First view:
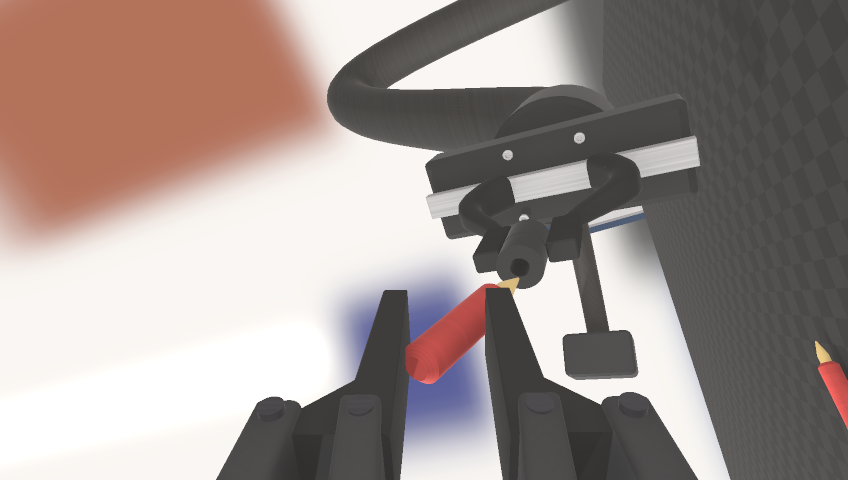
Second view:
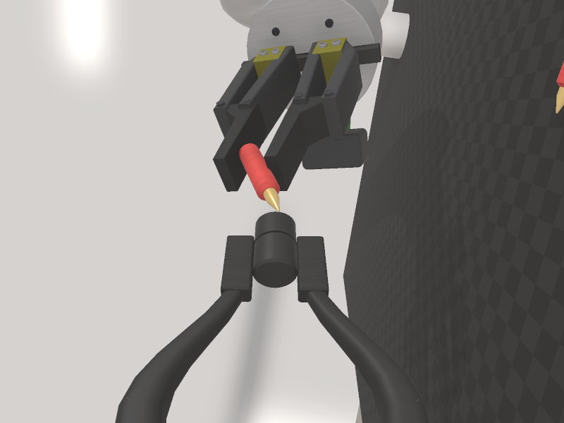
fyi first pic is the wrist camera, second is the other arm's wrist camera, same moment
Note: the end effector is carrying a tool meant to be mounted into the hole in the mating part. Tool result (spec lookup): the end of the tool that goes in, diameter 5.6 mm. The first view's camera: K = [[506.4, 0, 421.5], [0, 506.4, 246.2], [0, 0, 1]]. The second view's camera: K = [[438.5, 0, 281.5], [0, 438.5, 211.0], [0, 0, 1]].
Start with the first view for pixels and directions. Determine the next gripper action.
Tilt the tool's tail end 17° right and 5° closer to the camera, pivoting on its tip. Move the tool 1 mm left and 1 mm farther from the camera. Then guide it straight in.
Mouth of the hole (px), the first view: [519, 267]
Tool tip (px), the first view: [518, 278]
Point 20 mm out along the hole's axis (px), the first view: [509, 297]
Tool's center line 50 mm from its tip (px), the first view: [417, 366]
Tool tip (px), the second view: [278, 211]
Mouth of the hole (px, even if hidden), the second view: [275, 226]
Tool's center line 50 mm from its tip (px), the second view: [248, 151]
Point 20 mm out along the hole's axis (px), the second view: [275, 193]
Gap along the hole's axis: 10 mm
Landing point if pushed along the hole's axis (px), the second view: [278, 228]
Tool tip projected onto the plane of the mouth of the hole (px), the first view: [523, 264]
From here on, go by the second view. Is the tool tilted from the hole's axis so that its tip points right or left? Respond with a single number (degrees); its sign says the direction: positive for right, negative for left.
17
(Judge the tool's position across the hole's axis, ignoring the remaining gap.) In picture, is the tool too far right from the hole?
Yes
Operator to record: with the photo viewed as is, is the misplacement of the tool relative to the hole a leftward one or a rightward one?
Rightward
